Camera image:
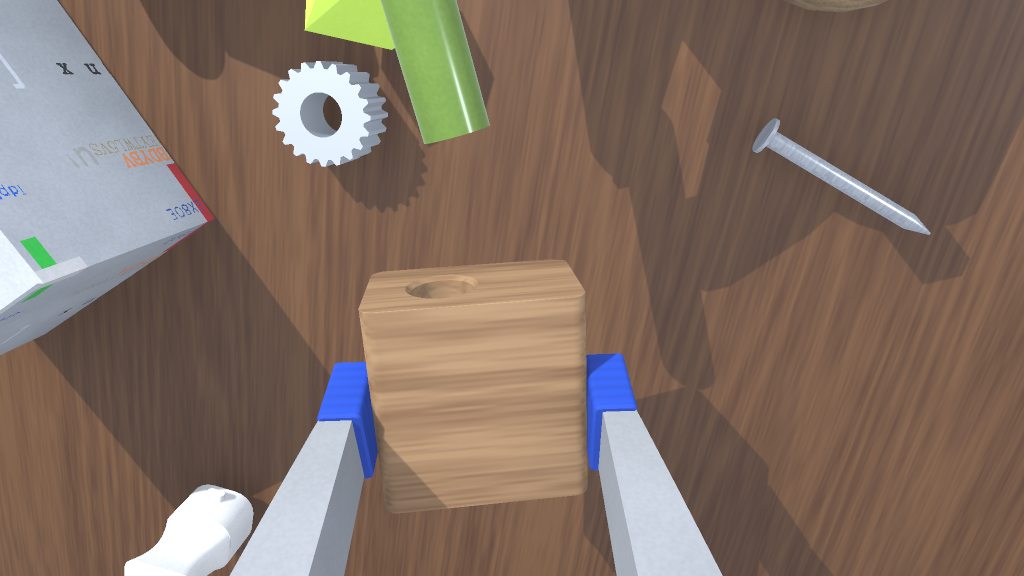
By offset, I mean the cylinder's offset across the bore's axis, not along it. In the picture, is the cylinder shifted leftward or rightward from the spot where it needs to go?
It's shifted rightward.
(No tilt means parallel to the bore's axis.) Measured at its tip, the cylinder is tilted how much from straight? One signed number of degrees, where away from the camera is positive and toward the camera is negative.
-1.8°
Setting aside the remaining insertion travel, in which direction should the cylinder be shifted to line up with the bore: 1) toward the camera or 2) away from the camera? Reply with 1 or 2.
2
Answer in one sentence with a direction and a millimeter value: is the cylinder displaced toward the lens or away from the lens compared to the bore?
It is displaced 3 mm toward the lens.
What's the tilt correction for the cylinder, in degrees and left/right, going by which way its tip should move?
12.1° left
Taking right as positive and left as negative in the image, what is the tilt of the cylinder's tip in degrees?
12.1°
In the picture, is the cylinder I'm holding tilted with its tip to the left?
No
